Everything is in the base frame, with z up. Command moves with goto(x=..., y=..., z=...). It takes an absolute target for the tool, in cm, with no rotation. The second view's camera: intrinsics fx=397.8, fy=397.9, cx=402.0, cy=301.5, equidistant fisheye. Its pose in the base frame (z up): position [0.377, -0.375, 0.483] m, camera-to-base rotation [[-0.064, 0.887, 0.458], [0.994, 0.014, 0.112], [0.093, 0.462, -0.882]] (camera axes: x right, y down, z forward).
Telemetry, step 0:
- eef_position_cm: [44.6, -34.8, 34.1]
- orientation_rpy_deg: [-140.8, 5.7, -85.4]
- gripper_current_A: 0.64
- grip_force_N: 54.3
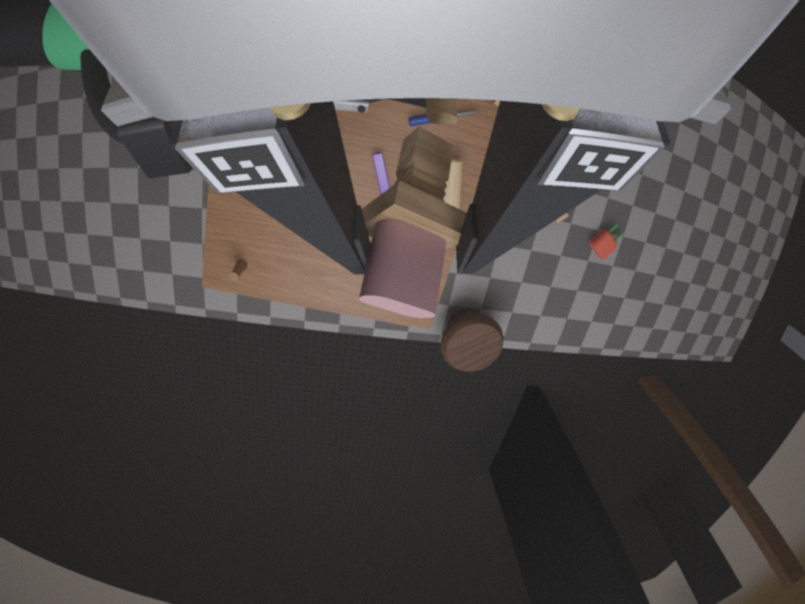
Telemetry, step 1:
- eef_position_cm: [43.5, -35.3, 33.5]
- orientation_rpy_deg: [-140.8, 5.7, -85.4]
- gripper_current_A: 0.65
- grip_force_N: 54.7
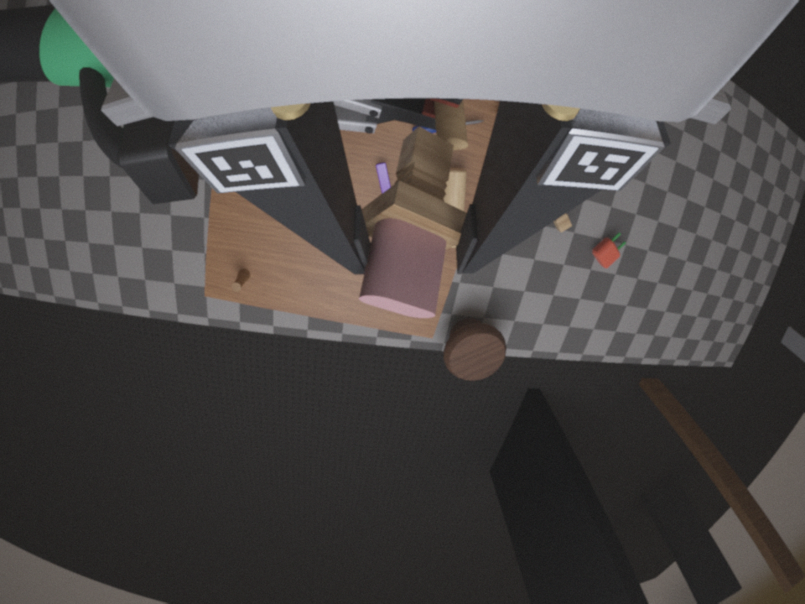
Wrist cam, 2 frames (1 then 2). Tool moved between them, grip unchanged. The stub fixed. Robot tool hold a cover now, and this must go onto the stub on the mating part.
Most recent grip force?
54.7 N
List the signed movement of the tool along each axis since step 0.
[-1.1, -0.5, -0.6]
